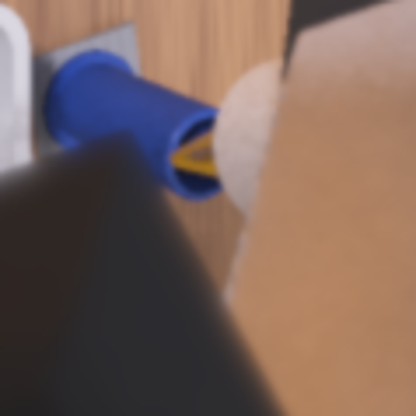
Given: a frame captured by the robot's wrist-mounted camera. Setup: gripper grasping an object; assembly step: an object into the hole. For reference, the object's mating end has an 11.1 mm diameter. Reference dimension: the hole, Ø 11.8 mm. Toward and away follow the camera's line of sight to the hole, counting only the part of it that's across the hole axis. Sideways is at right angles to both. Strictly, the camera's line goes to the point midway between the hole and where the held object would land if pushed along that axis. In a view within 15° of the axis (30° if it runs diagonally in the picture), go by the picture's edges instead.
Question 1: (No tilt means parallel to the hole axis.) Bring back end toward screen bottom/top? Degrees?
Toward screen bottom, 11.5°
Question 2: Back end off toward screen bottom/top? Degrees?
Toward screen top, 11.5°
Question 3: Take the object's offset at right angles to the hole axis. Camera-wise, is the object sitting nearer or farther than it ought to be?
nearer
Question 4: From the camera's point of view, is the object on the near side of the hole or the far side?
The near side.
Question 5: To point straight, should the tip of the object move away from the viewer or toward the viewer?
toward
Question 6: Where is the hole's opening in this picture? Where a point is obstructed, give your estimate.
(206, 155)
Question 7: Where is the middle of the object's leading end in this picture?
(177, 158)
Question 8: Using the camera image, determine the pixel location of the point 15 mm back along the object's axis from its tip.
(218, 152)
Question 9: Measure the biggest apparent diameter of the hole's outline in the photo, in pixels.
80 px
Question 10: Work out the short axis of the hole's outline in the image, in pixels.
60 px
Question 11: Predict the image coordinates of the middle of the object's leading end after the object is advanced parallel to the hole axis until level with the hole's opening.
(151, 145)
